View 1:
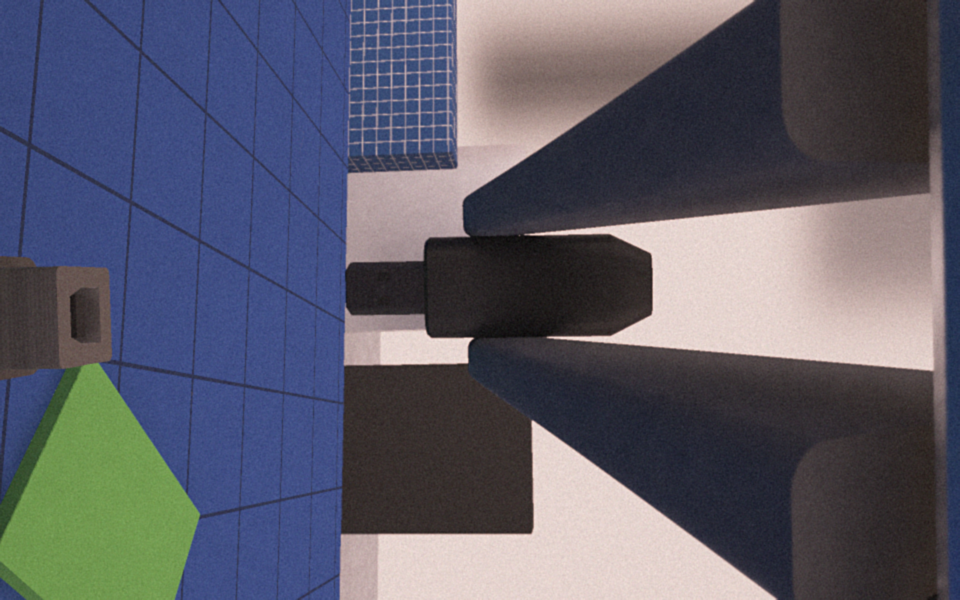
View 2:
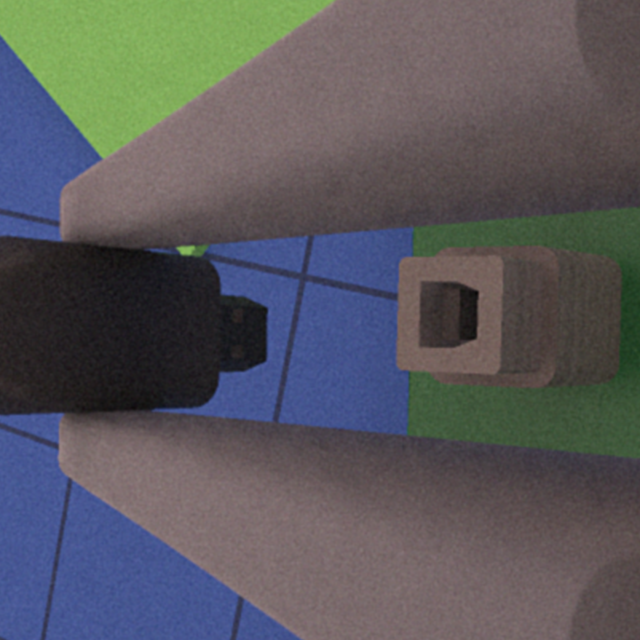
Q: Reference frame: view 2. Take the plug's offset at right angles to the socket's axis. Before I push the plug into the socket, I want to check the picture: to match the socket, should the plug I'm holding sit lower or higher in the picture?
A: higher
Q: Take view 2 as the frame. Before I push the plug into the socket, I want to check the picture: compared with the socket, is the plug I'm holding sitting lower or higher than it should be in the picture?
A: lower
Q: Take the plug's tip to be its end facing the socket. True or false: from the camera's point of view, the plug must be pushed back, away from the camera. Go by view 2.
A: False
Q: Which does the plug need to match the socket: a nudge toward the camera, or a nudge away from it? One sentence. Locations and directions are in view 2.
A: It needs a nudge toward the camera.
